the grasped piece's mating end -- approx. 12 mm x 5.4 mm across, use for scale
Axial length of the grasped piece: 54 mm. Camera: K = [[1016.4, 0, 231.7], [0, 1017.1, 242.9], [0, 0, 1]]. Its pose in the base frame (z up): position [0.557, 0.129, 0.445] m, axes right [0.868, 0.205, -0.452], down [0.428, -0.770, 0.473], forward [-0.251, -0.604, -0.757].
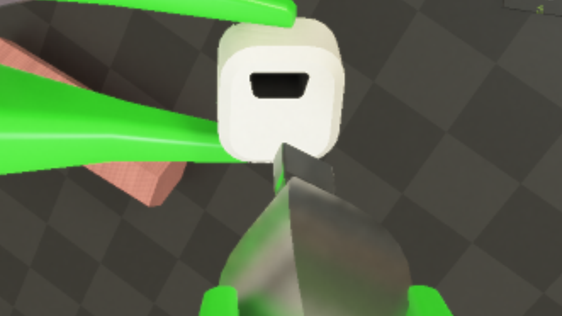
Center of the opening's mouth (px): (278, 85)
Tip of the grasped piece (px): (300, 162)
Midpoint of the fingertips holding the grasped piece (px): (320, 296)
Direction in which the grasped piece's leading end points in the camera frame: [-0.01, -0.68, 0.73]
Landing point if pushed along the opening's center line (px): (288, 86)
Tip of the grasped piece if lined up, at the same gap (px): (290, 161)

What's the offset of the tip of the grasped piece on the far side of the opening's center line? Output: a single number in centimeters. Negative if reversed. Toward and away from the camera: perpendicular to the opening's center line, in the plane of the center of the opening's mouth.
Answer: 0.05

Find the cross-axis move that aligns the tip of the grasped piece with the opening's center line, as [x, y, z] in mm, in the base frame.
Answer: [-1.7, -0.2, 1.0]

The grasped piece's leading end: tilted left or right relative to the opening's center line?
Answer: Right

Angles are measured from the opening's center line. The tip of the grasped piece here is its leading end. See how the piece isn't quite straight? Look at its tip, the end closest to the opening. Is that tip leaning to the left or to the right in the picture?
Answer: Right

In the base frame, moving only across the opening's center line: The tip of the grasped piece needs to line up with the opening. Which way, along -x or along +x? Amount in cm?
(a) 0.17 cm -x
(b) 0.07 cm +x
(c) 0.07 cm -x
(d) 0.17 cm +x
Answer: a

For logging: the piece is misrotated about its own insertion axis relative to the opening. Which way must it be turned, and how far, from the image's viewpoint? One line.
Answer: counterclockwise 29.7 degrees

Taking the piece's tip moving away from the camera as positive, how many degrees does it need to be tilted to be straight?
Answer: 4.1°

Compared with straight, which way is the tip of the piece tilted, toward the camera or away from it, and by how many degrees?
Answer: Toward the camera, 4.1°
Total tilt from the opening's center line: 4.8 deg
